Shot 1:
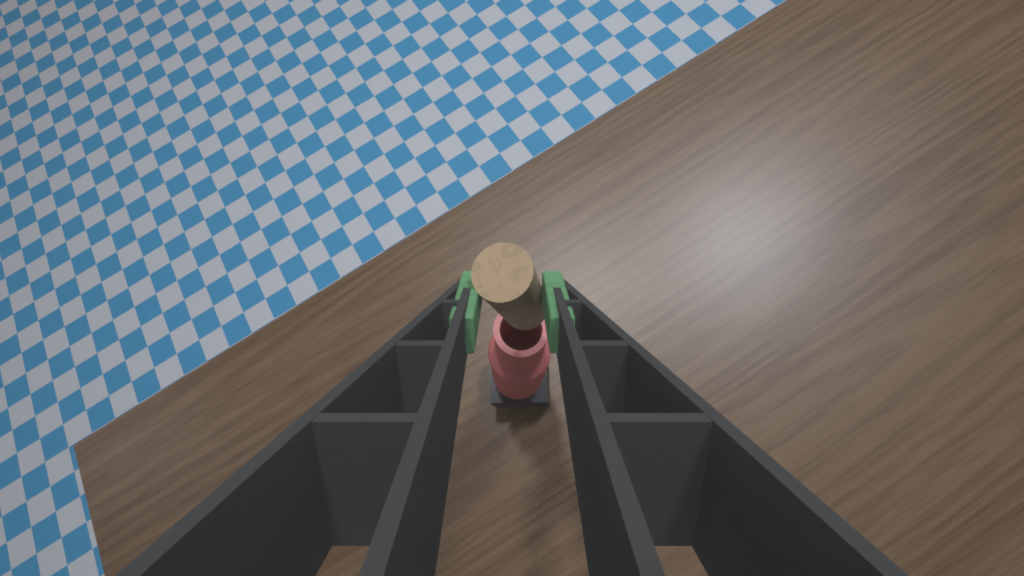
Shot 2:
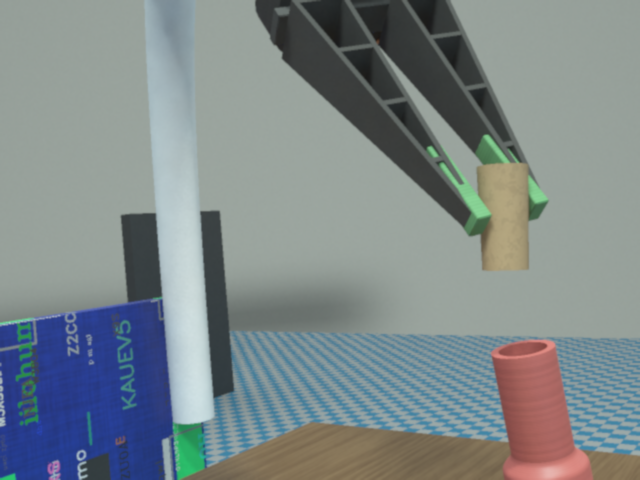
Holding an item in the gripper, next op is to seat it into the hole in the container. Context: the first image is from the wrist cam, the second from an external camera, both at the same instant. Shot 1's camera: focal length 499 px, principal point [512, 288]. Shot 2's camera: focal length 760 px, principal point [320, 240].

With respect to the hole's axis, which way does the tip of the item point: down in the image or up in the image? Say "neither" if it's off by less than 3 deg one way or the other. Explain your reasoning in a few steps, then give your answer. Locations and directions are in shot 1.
Tip at [525, 307]
30 mm back along its center line: [508, 281]
If it were straight, that would be at [527, 279]
The difference has a component of 1.1 px down in the image
At about 3.03 px/mm, that's 1.1 / 3.03 = 0.4 mm
Its rear end leans asin(0.4 / 30) = 1° that way, so its tip points up in the image
Answer: neither
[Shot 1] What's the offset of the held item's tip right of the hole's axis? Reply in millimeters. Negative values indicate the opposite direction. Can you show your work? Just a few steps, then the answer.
Tip at [525, 307], hole at [520, 329]
Gap along the axis ≈ 30.8 mm
Pushed straight in, it lands at [523, 328]
Its miss has a component of 2.6 px right
Scale that way ≈ 2.35 px/mm
Offset = 2.6 / 2.35 = 1.1 mm
Answer: 1.1
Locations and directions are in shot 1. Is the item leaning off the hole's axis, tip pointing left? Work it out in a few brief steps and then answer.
Tip at [525, 307]
30 mm back along its center line: [508, 281]
If it were straight, that would be at [527, 279]
The difference has a component of 19.7 px left
At about 3.22 px/mm, that's 19.7 / 3.22 = 6.1 mm
Its rear end leans asin(6.1 / 30) = 12° that way, so its tip points right
Answer: no
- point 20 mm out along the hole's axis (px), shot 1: [521, 316]
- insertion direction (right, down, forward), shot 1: [0.00, 0.33, 0.95]
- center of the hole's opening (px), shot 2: [522, 348]
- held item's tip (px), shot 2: [505, 269]
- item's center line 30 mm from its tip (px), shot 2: [502, 189]
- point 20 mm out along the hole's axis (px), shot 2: [512, 297]
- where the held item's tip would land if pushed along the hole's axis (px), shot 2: [521, 349]
